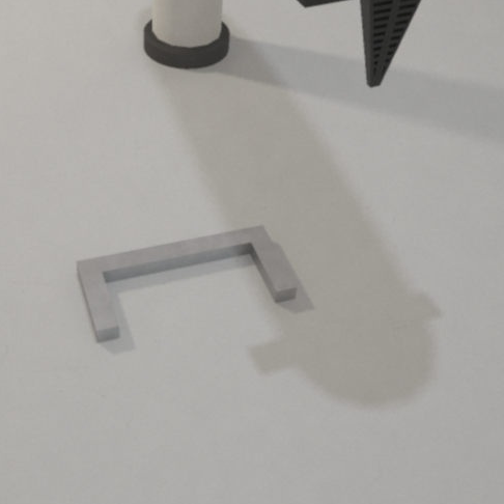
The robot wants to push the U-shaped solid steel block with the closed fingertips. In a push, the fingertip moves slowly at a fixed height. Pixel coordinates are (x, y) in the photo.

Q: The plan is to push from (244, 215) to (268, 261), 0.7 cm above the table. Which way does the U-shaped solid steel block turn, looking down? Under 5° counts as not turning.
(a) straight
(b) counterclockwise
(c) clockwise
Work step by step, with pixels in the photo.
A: In the photo, it goes mostly down.
The center of mass is at (180, 268).
The push's line passes right of the center of mass.
Pushing down, right of the center of mass, turns it clockwise.
Answer: c
